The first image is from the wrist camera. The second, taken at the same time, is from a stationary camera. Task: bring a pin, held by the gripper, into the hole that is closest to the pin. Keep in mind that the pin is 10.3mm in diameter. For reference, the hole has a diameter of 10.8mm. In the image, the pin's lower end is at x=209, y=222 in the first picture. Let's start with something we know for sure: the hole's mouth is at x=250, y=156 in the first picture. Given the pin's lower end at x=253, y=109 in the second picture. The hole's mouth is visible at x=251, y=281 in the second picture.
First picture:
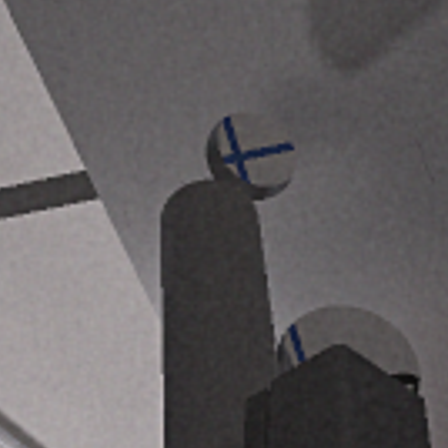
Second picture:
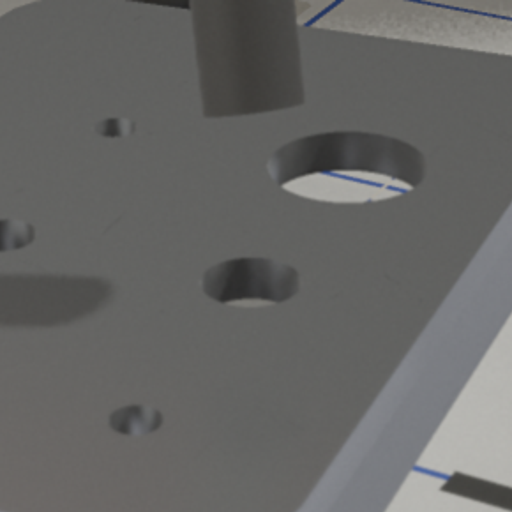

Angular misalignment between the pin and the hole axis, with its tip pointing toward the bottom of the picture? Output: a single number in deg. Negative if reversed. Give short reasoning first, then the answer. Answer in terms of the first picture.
Tip at x=209, y=222
30 mm back along its center line: x=223, y=396
If it were straight, that would be at x=108, y=349
The difference has a component of 47.4 px toward the bottom of the picture
At about 10.31 px/mm, that's 47.4 / 10.31 = 4.6 mm
Its rear end leans asin(4.6 / 30) = 9° that way, so its tip points toward the top of the picture
So: -9

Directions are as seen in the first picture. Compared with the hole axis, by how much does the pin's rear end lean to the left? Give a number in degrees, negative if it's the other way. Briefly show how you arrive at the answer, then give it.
Tip at x=209, y=222
30 mm back along its center line: x=223, y=396
If it were straight, that would be at x=108, y=349
The difference has a component of 105.3 px to the right
At about 11.13 px/mm, that's 105.3 / 11.13 = 9.5 mm
Its rear end leans asin(9.5 / 30) = 18° that way, so its tip points to the left
So: -18

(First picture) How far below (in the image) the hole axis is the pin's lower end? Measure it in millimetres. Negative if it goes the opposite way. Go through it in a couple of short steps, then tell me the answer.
Tip at x=209, y=222, hole at x=250, y=156
Gap along the axis ≈ 18.7 mm
Pushed straight in, it lands at x=256, y=164
Its miss has a component of 7.8 px toward the bottom of the picture
Scale that way ≈ 8.22 px/mm
Offset = 7.8 / 8.22 = 0.9 mm
So: 0.9

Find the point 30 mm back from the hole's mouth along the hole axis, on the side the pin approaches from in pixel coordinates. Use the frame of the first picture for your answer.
x=168, y=255

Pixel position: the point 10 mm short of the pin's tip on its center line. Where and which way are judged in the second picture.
x=242, y=5

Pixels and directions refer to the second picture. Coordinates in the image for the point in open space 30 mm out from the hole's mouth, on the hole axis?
x=252, y=4

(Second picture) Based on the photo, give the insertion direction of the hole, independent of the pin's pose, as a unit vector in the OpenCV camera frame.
[0.04, 0.78, 0.63]

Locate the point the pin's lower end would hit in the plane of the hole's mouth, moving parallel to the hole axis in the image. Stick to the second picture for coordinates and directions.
x=252, y=276

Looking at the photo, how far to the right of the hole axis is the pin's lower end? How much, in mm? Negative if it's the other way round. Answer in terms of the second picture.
0.2

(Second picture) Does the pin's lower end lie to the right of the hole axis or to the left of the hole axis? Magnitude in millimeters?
0.2 mm right

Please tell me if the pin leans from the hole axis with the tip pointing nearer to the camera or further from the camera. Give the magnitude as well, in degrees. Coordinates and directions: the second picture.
19° nearer
